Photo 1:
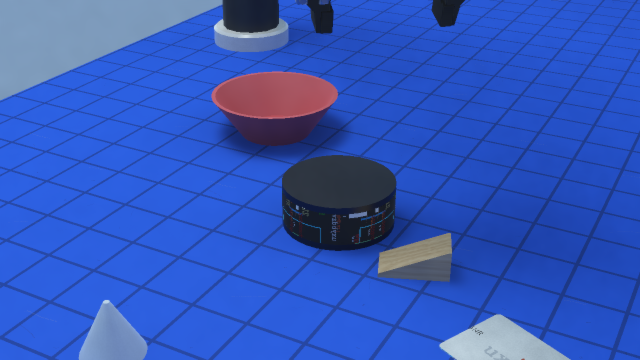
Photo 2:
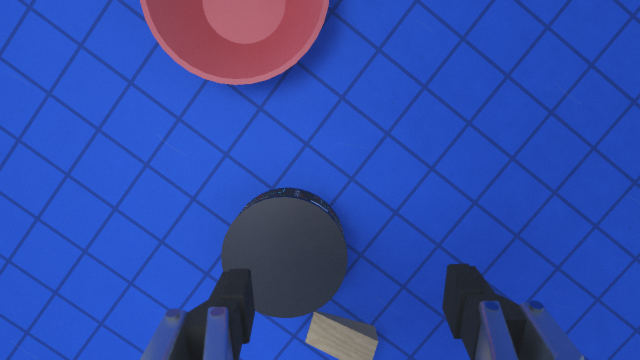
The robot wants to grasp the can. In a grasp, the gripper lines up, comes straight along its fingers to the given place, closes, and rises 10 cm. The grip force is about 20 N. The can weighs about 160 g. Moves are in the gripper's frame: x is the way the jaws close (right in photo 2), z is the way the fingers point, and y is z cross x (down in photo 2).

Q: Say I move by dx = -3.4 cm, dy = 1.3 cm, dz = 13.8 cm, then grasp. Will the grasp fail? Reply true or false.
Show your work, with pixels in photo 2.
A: Open fingertips: (232, 181) and (342, 179)
Their height above the table: 1.0 cm
Way in: clear.
The fingers overlap it by 2.9 cm from their tips.
They meet a corner or a slope.
That's too steep for friction to hold.
Answer: true

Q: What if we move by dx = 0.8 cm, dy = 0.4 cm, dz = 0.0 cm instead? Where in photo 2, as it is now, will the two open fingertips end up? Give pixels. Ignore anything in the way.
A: (273, 298) and (463, 294)

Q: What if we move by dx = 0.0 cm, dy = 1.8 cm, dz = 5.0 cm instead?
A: (268, 257) and (415, 254)
